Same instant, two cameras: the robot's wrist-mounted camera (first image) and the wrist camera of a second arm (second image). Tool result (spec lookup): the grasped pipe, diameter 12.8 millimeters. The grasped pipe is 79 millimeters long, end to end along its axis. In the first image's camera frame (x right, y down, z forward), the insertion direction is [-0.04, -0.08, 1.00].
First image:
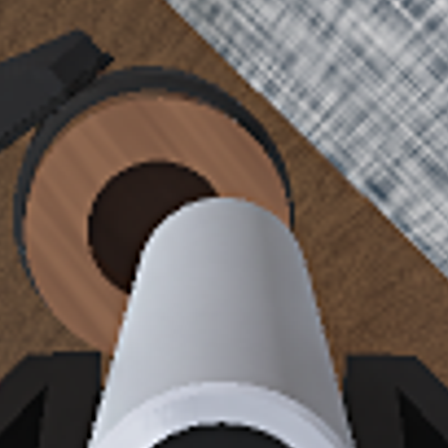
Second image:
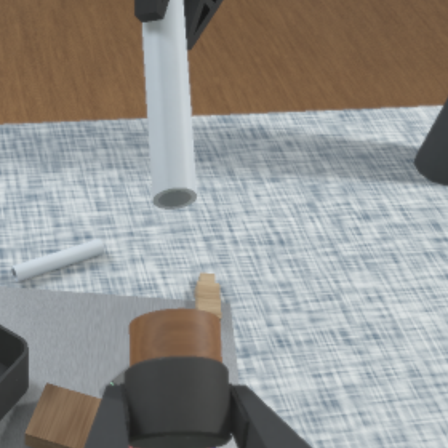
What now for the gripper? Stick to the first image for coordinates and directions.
Tilt the grasped pipe's back end 3.4° right, pivoting on its leading end. Move the grasped pipe 4 mm left and 1 mm down in the image. Then guide it straight in.
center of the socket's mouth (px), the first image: (157, 230)
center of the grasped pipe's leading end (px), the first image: (222, 281)
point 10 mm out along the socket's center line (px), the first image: (161, 243)
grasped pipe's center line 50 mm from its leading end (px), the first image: (221, 405)
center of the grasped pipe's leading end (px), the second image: (174, 198)
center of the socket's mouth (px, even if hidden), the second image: (174, 324)
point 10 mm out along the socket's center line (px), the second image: (173, 290)
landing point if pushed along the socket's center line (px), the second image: (179, 328)
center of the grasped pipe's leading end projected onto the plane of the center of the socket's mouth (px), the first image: (197, 223)
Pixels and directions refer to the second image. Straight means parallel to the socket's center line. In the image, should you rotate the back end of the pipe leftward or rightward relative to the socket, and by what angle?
Rightward, 1.7°
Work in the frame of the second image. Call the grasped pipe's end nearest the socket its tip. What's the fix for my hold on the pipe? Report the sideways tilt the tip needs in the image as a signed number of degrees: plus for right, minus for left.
-1.7°
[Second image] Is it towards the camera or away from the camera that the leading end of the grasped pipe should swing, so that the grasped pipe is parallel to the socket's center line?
towards
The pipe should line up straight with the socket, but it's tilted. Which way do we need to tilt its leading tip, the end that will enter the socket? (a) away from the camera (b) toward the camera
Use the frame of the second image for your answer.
b
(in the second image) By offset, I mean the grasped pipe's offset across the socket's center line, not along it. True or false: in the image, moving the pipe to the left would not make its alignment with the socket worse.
True
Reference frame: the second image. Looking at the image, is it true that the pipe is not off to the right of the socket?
No
